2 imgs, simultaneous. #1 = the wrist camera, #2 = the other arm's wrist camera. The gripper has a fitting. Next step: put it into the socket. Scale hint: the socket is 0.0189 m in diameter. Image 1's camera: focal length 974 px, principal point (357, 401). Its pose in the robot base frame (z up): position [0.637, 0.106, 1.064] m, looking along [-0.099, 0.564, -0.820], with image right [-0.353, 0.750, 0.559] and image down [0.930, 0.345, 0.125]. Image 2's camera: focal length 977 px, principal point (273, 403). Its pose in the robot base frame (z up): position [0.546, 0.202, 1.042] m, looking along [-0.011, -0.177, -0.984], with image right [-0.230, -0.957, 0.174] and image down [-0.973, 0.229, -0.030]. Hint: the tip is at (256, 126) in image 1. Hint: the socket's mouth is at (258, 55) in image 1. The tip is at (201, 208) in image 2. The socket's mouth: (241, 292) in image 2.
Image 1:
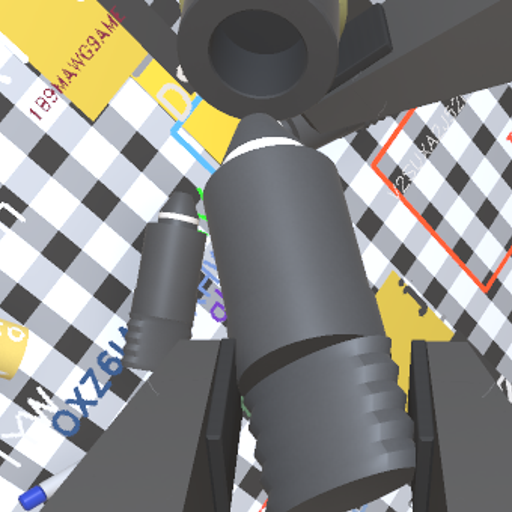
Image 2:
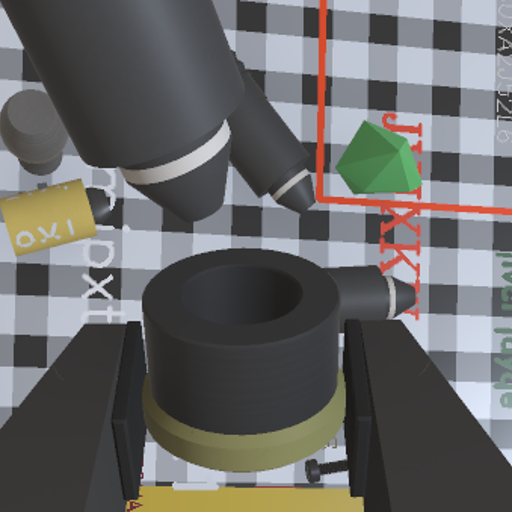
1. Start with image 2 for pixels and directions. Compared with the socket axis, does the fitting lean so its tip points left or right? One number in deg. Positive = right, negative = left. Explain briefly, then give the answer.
Tip at (201, 208)
30 mm back along its center line: (118, 22)
If it were straight, that would be at (190, 5)
The difference has a component of 72.7 px left
At about 7.33 px/mm, that's 72.7 / 7.33 = 9.9 mm
Its tail end leans asin(9.9 / 30) = 19° that way, so its tip points right
Final answer: +19

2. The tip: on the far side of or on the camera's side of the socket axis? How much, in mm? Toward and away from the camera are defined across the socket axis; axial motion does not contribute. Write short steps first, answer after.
Image 2: tip at (201, 208), socket at (241, 292)
Image 1: tip at (256, 126), socket at (258, 55)
Let g be the gap along the axis, d the offset away from image 2's camera, and s the offset to the right in image 2
s ≈ -5.7 mm
In image 2 it looks 13.2 mm out along the axis: 0.87 g + 0.49 d + 0.01 s = 13.2
In image 1 it looks 1.1 mm across the axis (right is positive): -0.69 d - 0.72 s = 1.1
Solving: g = 12.8 mm, d = 4.4 mm
Final answer: Far side, 4.4 mm

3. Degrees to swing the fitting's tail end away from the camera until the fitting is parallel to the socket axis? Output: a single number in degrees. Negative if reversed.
+2
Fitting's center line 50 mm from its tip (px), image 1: (310, 351)
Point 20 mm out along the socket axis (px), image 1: (251, 118)
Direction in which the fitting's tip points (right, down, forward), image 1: [-0.23, -0.89, 0.39]
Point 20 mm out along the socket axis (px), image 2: (237, 173)
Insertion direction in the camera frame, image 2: [0.01, 0.81, 0.59]
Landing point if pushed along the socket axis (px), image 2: (205, 280)
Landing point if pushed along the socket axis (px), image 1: (260, 87)

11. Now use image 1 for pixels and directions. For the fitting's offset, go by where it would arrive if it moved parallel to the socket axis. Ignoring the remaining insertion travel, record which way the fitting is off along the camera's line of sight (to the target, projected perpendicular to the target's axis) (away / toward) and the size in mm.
Away, 7.2 mm
